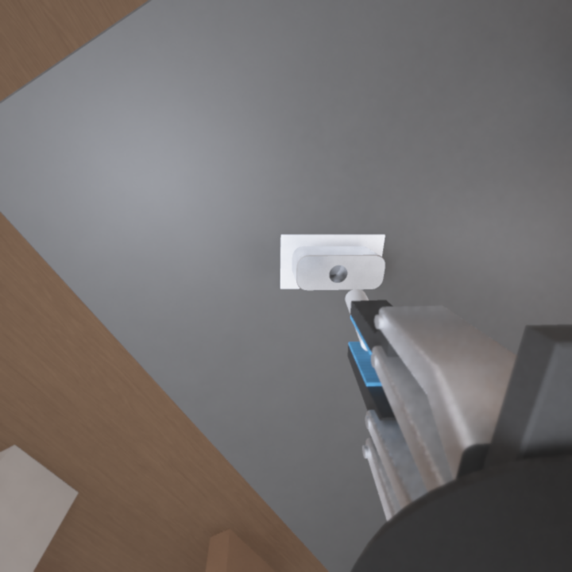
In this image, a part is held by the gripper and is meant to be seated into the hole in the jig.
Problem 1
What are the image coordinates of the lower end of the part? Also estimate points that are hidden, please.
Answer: (355, 297)
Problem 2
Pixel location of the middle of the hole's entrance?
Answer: (338, 274)
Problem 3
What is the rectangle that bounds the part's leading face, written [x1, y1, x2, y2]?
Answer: [345, 289, 364, 305]
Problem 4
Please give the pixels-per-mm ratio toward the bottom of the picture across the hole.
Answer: 1.2
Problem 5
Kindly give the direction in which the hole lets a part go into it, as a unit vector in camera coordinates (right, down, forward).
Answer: [-0.08, -0.36, 0.93]
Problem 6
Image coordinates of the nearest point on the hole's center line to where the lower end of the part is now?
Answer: (357, 297)
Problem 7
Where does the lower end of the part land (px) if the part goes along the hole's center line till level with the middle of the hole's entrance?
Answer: (336, 274)
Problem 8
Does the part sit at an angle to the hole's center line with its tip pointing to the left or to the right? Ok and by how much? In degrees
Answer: Hard to tell from this view: probably between 5.0° left and 29.0° right. I'd look again from closer, or from another side.
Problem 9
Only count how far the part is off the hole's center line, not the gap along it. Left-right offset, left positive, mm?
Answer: 2 mm
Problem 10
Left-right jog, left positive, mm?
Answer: -2 mm
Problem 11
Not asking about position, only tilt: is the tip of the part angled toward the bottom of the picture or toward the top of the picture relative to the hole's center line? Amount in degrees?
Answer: Hard to tell from this view: somewhere between 22.0° up and 13.0° down. I'd look again from closer, or from another side.
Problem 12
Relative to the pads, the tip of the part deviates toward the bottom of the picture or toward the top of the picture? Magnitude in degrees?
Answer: Can't tell exactly from this view: probably between 26.0° up and 17.0° down. I'd look again from closer, or from another side.
